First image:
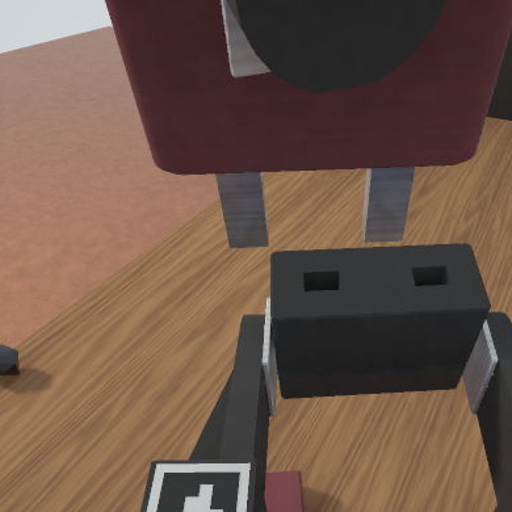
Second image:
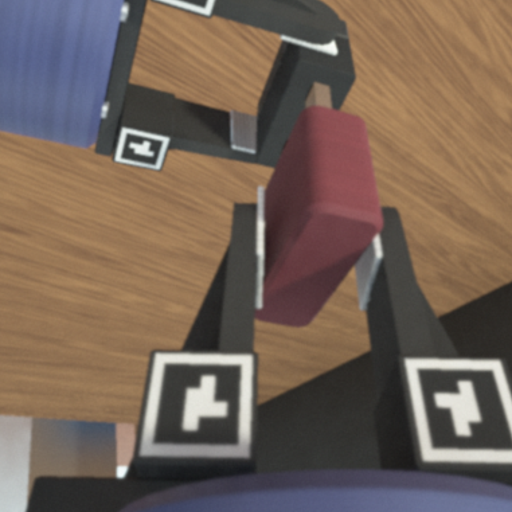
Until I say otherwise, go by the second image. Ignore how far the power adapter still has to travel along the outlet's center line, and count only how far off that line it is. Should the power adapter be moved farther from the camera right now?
Yes
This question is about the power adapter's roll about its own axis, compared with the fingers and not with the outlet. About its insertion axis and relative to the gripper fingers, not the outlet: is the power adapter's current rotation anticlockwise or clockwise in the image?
clockwise
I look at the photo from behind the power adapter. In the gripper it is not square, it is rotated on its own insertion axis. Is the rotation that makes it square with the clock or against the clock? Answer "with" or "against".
against
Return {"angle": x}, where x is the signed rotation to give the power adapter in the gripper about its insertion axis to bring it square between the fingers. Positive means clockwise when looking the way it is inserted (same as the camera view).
{"angle": -16}
